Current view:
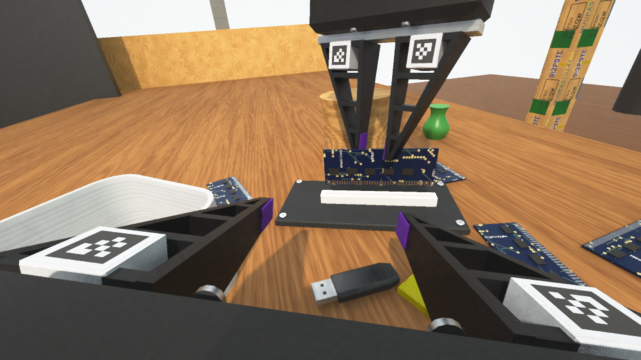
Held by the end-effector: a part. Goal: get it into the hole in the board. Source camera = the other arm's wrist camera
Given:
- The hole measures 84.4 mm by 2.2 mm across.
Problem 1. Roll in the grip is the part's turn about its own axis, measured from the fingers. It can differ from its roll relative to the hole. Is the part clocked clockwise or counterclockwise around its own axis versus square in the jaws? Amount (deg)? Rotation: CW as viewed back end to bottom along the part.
Counterclockwise, 30°

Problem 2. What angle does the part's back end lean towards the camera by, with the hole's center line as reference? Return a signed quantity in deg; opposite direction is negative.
0

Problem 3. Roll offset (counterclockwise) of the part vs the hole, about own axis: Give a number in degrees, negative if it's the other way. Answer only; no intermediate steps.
0

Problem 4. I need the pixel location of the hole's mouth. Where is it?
(376, 194)

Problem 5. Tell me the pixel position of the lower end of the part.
(377, 184)

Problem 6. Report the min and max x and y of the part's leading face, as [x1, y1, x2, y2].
[327, 183, 430, 185]

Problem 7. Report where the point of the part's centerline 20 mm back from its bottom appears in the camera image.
(378, 161)

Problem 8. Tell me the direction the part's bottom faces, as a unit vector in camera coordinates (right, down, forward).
[0.08, 0.87, 0.49]

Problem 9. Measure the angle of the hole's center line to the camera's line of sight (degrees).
59°

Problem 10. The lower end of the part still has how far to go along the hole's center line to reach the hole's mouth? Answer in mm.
9.1 mm

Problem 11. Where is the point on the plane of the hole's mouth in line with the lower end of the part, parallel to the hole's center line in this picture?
(376, 194)

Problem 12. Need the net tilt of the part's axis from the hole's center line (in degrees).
0°
